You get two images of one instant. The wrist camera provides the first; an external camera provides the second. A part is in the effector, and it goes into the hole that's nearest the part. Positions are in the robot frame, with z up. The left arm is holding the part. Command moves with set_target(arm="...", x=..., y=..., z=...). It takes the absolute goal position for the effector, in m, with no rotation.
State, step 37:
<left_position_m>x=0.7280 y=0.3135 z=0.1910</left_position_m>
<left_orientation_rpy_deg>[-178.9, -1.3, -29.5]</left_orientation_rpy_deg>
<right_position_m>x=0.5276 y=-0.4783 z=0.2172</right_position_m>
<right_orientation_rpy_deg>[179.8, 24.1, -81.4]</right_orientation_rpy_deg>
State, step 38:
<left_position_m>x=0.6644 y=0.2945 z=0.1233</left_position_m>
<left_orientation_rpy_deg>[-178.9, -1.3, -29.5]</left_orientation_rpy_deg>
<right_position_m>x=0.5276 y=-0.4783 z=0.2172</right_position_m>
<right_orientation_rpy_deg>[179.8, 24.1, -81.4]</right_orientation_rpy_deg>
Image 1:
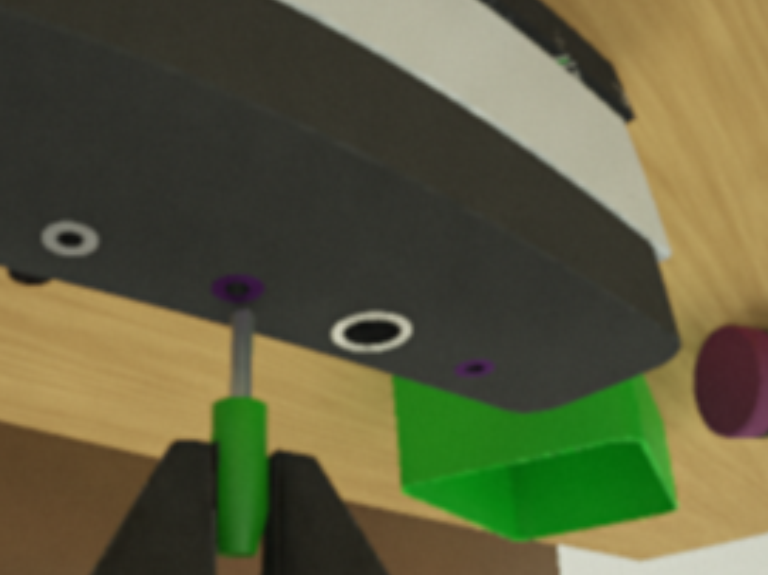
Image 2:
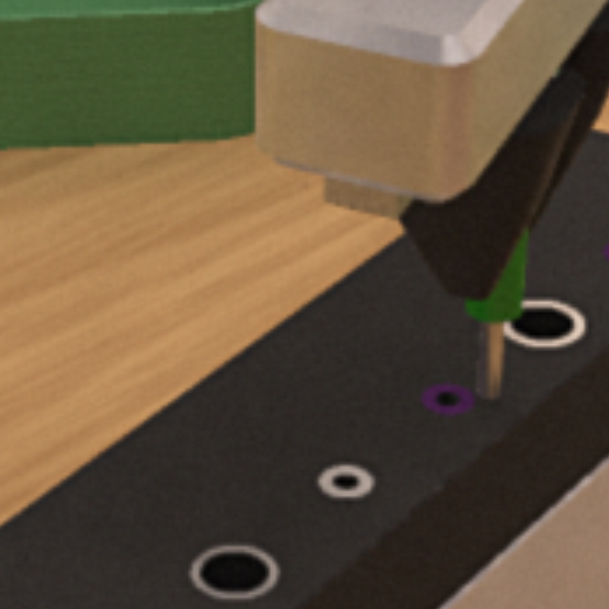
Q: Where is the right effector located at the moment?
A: x=0.5276 y=-0.4783 z=0.2172
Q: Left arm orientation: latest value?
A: [-178.9, -1.3, -29.5]
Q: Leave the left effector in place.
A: set_target(arm="left", x=0.6644, y=0.2945, z=0.1233)
